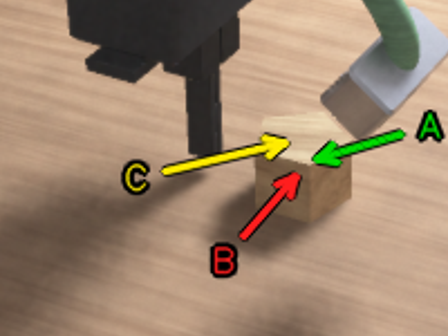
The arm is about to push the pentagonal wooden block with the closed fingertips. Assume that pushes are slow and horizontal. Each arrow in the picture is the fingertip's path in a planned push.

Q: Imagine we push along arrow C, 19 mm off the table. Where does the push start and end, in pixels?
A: From [165, 171] to [284, 143]

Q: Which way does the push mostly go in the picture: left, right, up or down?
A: right

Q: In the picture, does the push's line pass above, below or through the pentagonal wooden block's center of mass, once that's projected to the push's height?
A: Above it

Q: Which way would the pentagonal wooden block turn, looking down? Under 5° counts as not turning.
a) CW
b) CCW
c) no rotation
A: a
